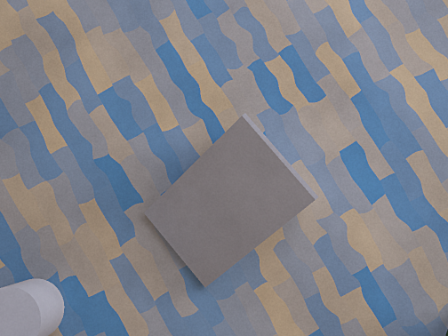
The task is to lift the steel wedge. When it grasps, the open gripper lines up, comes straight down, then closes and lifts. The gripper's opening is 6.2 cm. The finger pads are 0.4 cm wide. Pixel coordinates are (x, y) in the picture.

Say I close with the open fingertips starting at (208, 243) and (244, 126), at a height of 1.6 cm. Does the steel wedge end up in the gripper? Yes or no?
No
